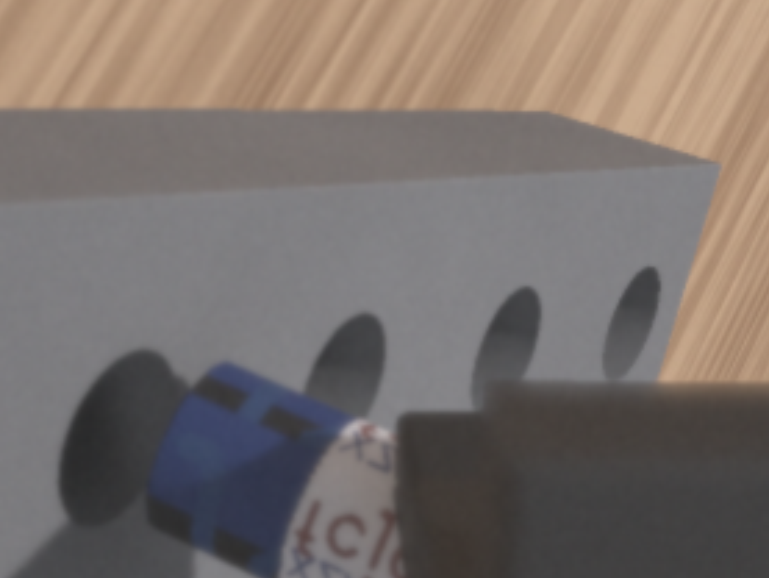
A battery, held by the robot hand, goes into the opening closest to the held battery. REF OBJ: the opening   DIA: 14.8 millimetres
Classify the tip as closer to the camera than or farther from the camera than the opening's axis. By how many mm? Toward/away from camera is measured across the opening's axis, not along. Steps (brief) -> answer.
Tip at (188, 443), opening at (119, 438)
Gap along the axis ≈ 4.4 mm
Pushed straight in, it lands at (144, 424)
Its miss has a component of 17.4 px farther from the camera
Scale that way ≈ 6.57 px/mm
Offset = 17.4 / 6.57 = 2.6 mm
Answer: farther, 2.6 mm

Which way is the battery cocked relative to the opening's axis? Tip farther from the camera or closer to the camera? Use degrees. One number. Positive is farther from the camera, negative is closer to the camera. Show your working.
If it were straight, the battery would be seen about 60° from end-on
It's seen about 72° from end-on
Its tail end leans 72 - 60 = 12° farther from the camera, so its tip points closer to the camera
Answer: -12

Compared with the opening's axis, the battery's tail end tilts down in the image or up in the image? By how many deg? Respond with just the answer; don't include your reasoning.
down, 1°

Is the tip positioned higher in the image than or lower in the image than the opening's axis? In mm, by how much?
higher, 1.8 mm

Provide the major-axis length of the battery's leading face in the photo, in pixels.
182 px

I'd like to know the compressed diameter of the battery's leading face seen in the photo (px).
56 px

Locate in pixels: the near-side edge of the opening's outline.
(71, 418)

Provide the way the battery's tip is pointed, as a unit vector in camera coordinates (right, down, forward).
[-0.87, -0.39, 0.32]
